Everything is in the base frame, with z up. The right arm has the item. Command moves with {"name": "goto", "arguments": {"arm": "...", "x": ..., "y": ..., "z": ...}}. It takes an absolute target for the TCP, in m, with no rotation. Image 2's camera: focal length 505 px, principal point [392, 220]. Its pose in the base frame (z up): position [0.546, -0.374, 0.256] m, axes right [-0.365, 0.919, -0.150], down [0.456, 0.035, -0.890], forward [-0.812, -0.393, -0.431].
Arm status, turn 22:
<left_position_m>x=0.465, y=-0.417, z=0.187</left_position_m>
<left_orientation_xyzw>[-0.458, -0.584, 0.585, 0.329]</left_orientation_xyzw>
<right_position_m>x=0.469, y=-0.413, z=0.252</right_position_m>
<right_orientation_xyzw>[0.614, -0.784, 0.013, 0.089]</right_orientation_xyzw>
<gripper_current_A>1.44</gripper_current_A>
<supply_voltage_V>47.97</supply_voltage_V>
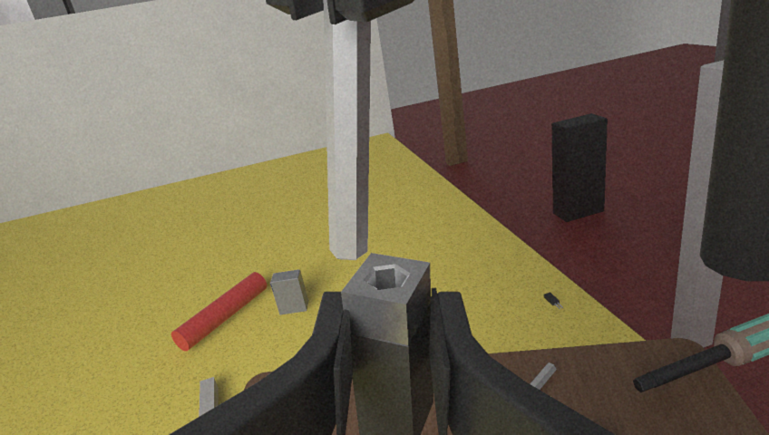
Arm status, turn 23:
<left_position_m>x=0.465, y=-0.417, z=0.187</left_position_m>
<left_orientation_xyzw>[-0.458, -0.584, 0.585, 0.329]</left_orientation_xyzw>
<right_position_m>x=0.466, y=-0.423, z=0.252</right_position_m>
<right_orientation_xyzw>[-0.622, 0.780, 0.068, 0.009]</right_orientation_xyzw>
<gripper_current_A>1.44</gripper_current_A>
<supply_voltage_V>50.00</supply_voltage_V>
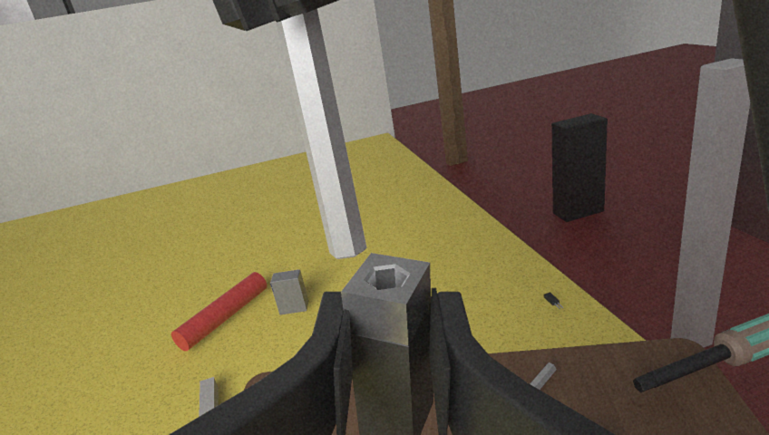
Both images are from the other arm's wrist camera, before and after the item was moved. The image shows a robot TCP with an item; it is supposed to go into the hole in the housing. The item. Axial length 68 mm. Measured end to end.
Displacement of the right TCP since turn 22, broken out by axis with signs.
x=-0.003, y=-0.010, z=0.000

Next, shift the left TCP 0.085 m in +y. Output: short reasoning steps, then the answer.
Now at x=0.465, y=-0.417, z=0.187
Move by x=0.000, y=0.085, z=0.000
x: 0.465 + 0.000 = 0.465
y: -0.417 + 0.085 = -0.332
z: 0.187 + 0.000 = 0.187
So: {"name": "goto", "arguments": {"arm": "left", "x": 0.465, "y": -0.332, "z": 0.187}}

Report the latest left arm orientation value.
[-0.458, -0.584, 0.585, 0.329]
